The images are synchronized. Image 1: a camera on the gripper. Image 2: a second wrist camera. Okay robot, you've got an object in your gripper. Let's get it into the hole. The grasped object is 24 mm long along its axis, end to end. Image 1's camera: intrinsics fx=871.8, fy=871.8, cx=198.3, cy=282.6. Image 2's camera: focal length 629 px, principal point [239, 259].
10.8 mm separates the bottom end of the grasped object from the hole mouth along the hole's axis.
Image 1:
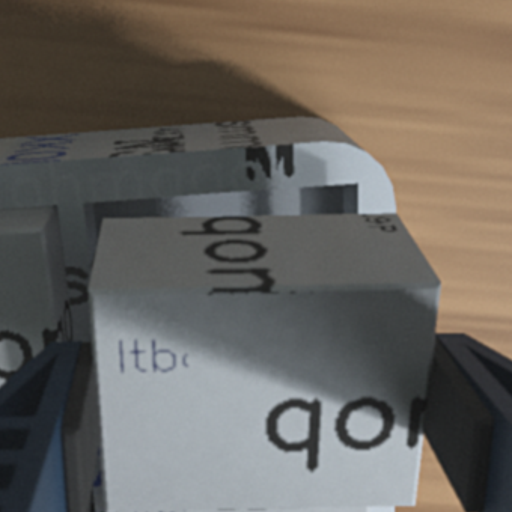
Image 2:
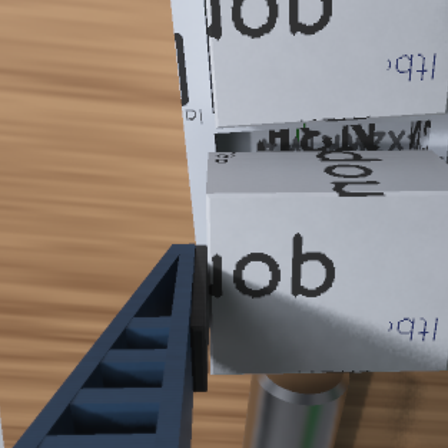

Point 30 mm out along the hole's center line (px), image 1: [239, 376]
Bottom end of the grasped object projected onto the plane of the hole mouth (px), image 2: [308, 207]
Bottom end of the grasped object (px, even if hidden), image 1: [248, 318]

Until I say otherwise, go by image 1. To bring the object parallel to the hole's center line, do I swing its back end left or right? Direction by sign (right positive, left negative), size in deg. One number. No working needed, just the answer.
1
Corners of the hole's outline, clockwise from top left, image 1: [83, 203], [358, 183], [360, 383], [105, 402]
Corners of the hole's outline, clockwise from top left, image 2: [214, 133], [431, 120], [415, 267], [225, 279]
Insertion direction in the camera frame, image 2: [-0.03, -0.52, 0.85]
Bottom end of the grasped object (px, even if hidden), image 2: [315, 232]

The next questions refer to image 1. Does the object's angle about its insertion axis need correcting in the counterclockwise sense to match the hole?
Yes.
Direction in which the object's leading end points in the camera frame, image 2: [-0.03, -0.42, 0.90]
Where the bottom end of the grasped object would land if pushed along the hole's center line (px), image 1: [243, 293]
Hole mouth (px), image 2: [321, 205]
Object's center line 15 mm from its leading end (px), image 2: [327, 266]
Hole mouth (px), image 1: [227, 297]

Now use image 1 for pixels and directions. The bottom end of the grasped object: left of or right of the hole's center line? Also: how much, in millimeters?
2.6 mm right

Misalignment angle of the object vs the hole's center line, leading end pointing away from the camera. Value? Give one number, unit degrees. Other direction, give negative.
-6

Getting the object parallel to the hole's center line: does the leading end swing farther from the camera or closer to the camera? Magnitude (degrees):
6° farther
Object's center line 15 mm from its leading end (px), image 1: [257, 370]
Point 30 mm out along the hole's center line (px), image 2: [345, 285]
